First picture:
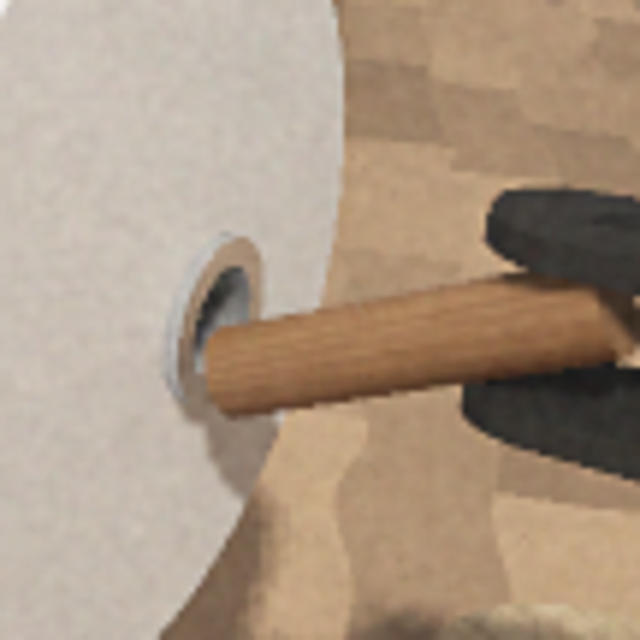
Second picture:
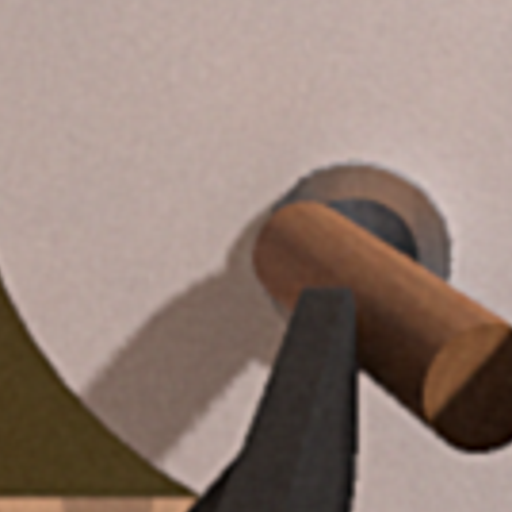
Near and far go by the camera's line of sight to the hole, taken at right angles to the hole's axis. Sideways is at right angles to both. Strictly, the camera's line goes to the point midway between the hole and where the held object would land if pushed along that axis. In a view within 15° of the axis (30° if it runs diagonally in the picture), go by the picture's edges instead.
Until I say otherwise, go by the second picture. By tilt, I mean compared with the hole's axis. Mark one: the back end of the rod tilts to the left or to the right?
right
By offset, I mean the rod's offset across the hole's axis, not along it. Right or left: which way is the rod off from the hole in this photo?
It's off to the left.
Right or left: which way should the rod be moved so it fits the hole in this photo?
right
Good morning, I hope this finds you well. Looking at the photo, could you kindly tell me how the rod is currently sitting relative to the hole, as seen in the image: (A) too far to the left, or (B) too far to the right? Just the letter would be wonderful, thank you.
A
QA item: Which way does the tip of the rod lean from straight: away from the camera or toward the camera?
The tip leans 11° away from the camera.
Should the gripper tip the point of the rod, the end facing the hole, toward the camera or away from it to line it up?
Toward the camera
